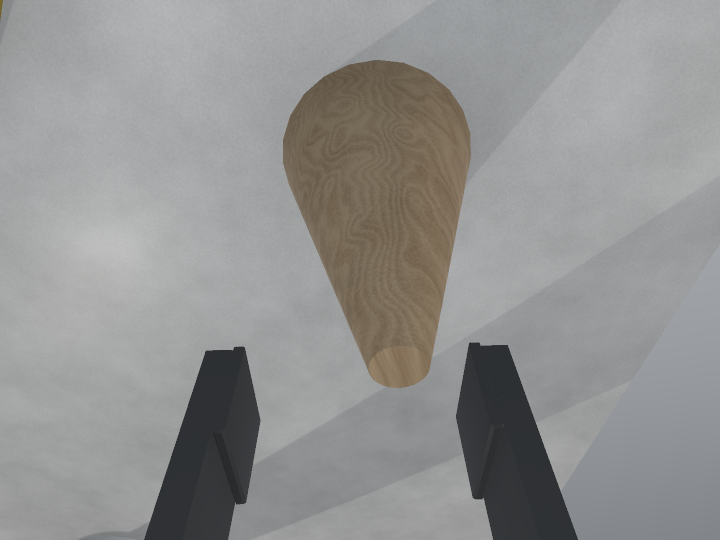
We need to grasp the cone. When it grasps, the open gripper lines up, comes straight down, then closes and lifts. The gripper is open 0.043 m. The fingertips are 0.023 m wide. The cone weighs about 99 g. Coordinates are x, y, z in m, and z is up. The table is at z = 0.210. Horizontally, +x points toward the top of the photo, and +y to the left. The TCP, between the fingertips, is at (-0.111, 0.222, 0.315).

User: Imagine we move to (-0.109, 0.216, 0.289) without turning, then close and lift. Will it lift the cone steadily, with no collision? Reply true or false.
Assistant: true

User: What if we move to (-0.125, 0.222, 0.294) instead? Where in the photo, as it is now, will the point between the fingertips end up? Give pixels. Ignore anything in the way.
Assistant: (356, 354)

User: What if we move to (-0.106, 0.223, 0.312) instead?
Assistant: (350, 354)

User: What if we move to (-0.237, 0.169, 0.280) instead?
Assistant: (482, 512)

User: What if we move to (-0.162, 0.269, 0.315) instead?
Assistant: (183, 511)
